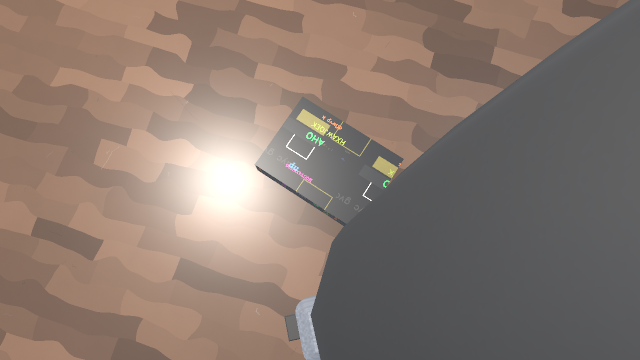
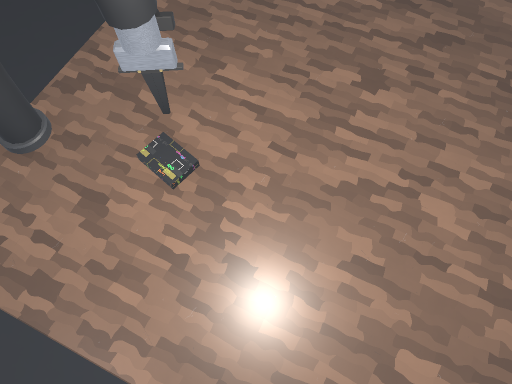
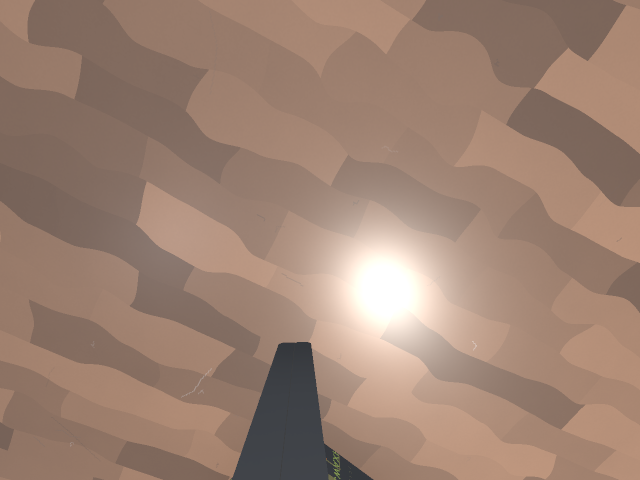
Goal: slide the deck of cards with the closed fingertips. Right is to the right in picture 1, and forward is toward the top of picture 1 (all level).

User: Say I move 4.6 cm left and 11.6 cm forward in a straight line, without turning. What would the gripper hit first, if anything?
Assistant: The deck of cards
